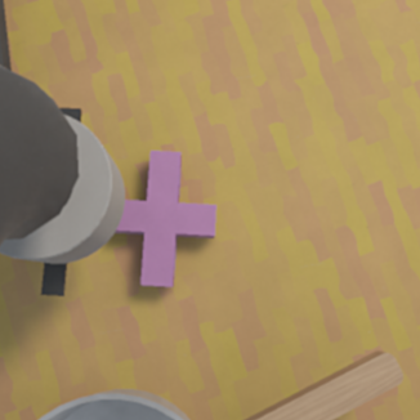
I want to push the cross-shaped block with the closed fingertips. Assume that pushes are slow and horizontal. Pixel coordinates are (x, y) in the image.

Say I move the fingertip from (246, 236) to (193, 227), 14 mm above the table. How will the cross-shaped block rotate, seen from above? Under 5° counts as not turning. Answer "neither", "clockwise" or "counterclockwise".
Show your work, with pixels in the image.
In the image, it goes mostly left.
The center of mass is at (162, 219).
The push's line passes through the center of mass.
Pushing left, through the center of mass, slides it with almost no turn.
Answer: neither
